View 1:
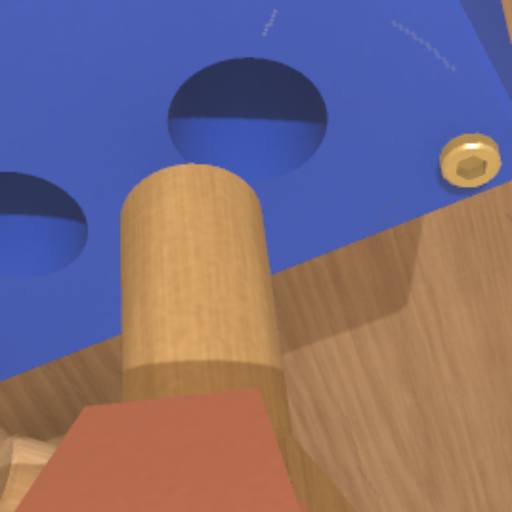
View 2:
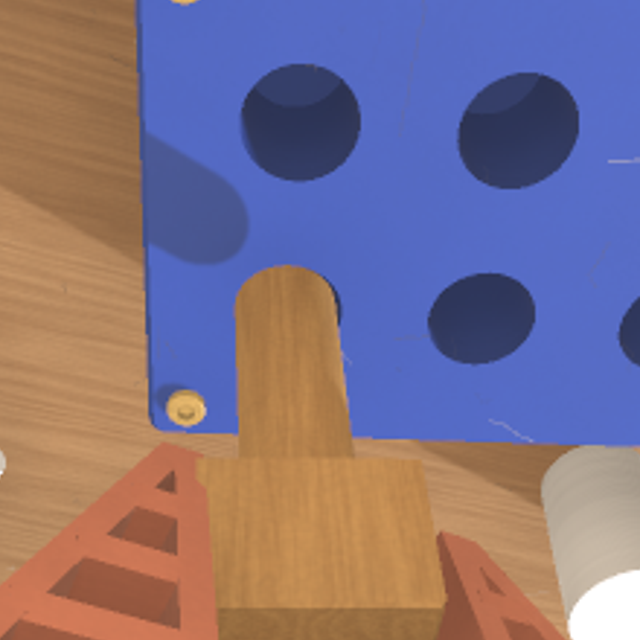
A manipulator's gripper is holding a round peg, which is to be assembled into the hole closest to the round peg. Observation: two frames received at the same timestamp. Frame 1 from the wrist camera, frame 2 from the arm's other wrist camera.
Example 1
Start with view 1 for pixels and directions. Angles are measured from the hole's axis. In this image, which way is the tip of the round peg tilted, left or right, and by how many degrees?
Left, 4 degrees
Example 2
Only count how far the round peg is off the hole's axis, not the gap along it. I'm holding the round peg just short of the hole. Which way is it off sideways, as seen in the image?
Left.
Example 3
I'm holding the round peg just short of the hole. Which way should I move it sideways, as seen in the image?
Right.
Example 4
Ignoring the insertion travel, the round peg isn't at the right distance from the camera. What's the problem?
It's too far from the camera.
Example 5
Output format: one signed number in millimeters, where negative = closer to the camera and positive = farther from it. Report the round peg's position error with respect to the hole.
3.9
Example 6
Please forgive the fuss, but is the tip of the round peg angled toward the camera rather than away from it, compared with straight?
No
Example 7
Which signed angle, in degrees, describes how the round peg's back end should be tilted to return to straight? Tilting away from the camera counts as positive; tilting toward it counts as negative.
+5°
